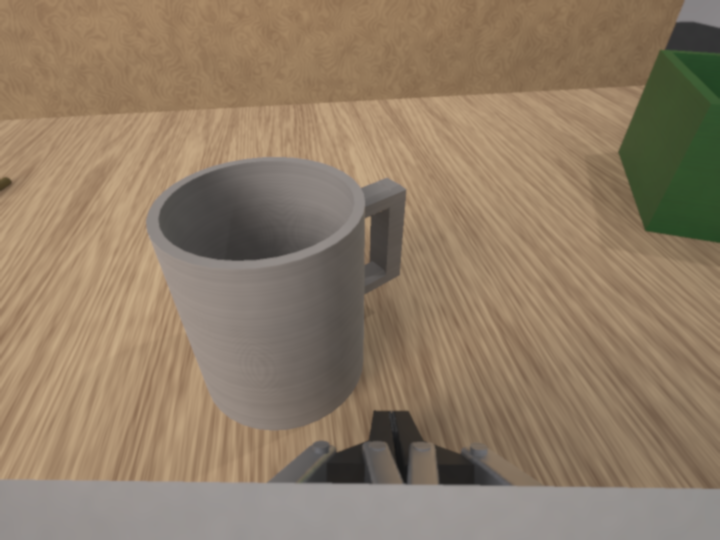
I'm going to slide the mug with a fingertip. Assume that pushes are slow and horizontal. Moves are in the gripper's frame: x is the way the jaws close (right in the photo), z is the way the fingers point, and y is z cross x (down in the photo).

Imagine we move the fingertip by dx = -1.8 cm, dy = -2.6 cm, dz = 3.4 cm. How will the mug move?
It slides, and turns counterclockwise by about 20° (seen from above).

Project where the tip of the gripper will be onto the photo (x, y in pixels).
(344, 343)

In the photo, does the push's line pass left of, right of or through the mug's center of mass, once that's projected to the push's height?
Right of it
